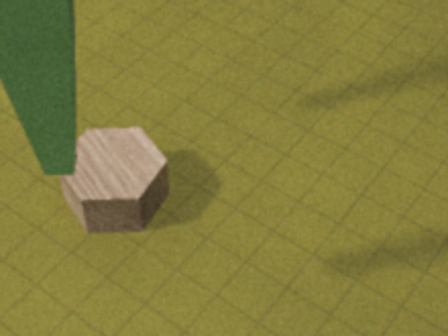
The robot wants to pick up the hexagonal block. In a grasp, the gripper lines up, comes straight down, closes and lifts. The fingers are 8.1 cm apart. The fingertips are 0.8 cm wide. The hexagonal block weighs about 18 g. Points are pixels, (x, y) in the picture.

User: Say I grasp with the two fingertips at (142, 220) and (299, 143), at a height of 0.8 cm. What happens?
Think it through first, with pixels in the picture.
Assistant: Way in: a finger hits the hexagonal block at (133, 198).
Answer: A finger hits the hexagonal block on the way in.
